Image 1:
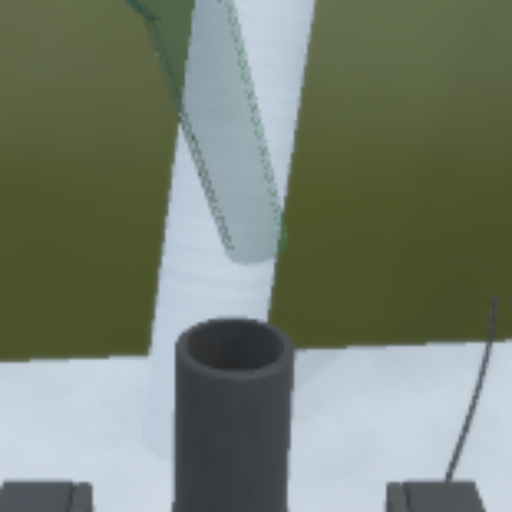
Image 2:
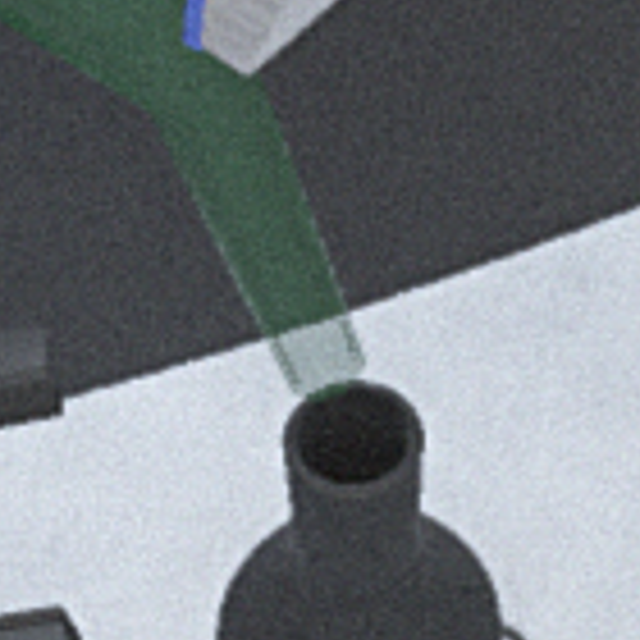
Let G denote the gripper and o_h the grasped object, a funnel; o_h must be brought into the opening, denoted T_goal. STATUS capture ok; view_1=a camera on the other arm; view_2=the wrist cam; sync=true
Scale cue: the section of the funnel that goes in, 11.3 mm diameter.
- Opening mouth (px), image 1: (235, 345)
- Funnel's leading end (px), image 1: (256, 244)
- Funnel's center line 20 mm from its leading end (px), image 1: (222, 126)
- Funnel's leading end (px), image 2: (326, 371)
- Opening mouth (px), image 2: (353, 435)
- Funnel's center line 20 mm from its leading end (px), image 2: (266, 233)
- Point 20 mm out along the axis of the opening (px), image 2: (348, 339)
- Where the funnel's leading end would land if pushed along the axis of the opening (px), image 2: (332, 457)
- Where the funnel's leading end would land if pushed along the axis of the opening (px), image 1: (252, 356)

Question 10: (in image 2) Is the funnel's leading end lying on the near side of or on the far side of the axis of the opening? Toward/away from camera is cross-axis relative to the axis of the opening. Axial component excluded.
Near side

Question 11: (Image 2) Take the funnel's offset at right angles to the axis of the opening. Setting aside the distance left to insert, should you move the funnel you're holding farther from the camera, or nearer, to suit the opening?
Farther

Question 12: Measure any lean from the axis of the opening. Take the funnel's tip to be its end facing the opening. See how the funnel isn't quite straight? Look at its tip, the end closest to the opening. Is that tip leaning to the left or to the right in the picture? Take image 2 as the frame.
Right

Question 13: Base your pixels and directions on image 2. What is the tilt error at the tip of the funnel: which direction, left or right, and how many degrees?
Right, 14.8°

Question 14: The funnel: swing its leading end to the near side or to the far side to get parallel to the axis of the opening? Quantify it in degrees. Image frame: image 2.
13.0° to the far side

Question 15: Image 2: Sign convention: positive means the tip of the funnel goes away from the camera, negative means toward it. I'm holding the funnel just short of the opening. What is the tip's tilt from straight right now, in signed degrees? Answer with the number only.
-13.0

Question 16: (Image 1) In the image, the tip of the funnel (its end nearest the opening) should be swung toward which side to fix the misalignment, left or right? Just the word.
left

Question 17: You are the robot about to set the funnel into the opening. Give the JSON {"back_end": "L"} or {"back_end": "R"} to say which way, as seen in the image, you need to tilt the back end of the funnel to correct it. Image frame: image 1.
{"back_end": "R"}

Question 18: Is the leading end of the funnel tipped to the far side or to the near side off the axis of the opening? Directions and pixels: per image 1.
Far side

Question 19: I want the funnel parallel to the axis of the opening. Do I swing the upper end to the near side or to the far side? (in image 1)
Far side
